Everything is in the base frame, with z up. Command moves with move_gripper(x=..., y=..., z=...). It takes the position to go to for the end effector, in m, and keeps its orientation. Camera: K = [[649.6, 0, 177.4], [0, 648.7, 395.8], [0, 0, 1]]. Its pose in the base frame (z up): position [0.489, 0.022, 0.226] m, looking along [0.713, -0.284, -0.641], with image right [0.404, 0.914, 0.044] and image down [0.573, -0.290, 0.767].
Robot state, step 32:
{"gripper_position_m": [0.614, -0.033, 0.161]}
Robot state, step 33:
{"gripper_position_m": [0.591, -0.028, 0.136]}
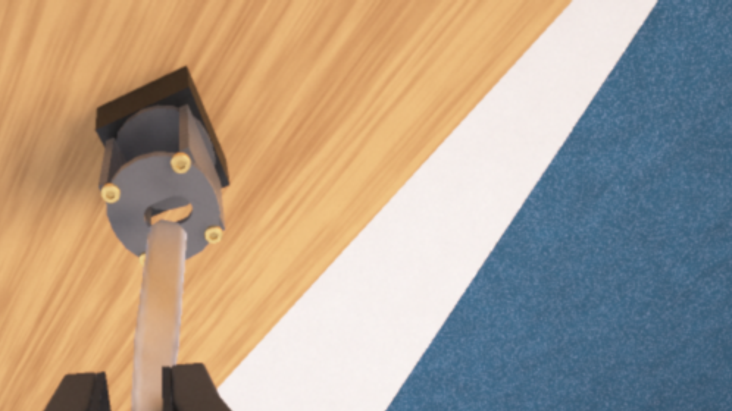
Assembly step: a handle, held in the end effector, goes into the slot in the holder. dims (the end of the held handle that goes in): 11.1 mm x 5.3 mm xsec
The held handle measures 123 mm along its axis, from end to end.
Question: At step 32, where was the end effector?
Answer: [0.614, -0.033, 0.161]

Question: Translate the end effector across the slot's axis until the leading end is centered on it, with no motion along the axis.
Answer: move_gripper(x=0.593, y=-0.029, z=0.136)

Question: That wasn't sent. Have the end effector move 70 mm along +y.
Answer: move_gripper(x=0.591, y=0.042, z=0.136)
